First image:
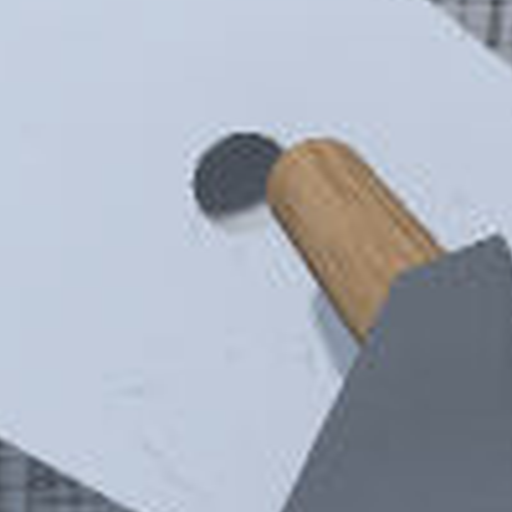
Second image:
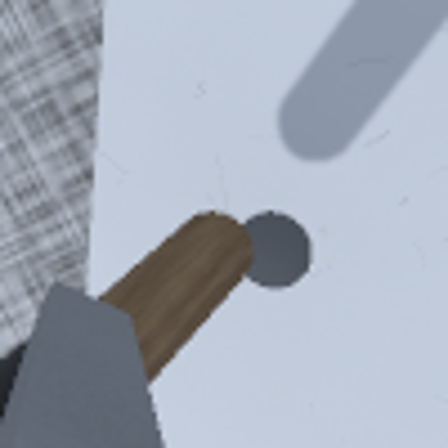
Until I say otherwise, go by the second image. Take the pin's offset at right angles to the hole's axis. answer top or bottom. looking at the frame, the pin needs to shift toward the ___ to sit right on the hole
bottom
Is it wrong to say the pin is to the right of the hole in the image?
Yes
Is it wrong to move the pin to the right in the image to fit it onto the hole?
No
